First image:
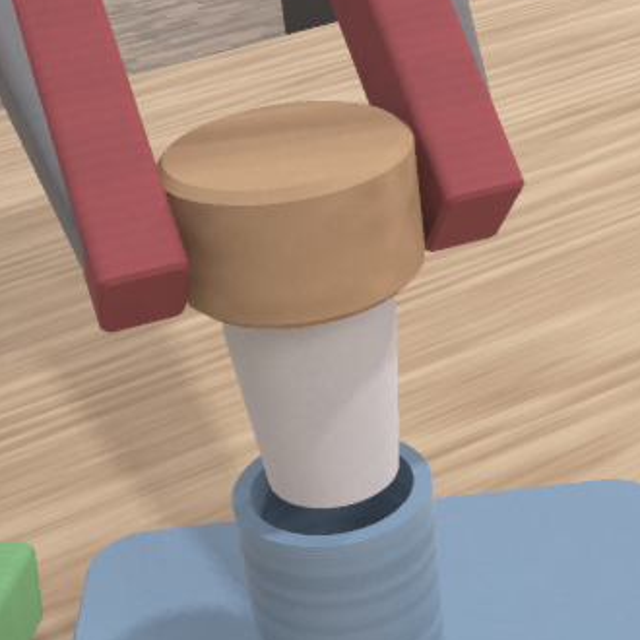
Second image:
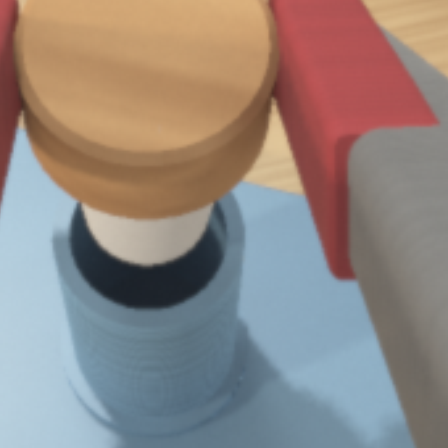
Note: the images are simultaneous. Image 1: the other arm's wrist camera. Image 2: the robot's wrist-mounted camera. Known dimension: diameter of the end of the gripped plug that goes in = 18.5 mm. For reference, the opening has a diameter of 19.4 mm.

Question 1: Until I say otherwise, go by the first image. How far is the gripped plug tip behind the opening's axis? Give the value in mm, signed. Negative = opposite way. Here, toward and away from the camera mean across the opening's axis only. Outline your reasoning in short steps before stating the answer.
The first image: tip at (333, 468), opening at (331, 485)
The second image: tip at (147, 205), opening at (148, 233)
Let g be the gap along the axis, d the offset away from the first image's camera, and s the offset to the right in the first image
s ≈ 0.5 mm
In the first image it looks 1.8 mm out along the axis: 0.83 g + 0.56 d = 1.8
In the second image it looks 3.4 mm out along the axis: 0.38 g - 0.89 d + 0.24 s = 3.4
Solving: g = 3.6 mm, d = -2.1 mm
Answer: -2.1
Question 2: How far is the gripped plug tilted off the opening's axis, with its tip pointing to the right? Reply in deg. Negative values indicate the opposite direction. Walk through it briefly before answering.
Tip at (333, 468)
30 mm back along its center line: (295, 227)
If it were straight, that would be at (300, 226)
The difference has a component of 5.3 px to the left
At about 9.79 px/mm, that's 5.3 / 9.79 = 0.5 mm
Its top leans asin(0.5 / 30) = 1° that way, so its tip points to the right
Answer: +1
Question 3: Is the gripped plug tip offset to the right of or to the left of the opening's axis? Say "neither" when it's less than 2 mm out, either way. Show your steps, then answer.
Tip at (333, 468), opening at (331, 485)
Gap along the axis ≈ 3.6 mm
Pushed straight in, it lands at (337, 494)
Its miss has a component of 4.2 px to the right
Scale that way ≈ 8.59 px/mm
Offset = 4.2 / 8.59 = 0.5 mm
Answer: neither
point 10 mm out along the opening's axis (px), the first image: (321, 412)
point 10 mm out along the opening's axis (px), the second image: (146, 200)
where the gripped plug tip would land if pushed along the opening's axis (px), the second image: (147, 217)
